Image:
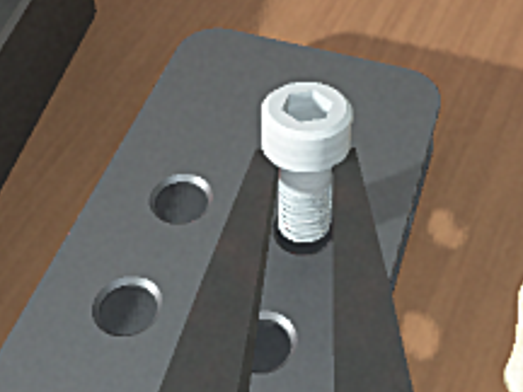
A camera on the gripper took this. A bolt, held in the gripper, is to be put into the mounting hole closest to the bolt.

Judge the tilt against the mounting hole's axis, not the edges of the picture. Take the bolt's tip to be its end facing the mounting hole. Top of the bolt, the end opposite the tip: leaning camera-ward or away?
Away

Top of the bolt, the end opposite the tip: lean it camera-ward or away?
Camera-ward

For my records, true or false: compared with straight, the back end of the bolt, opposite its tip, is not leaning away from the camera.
False
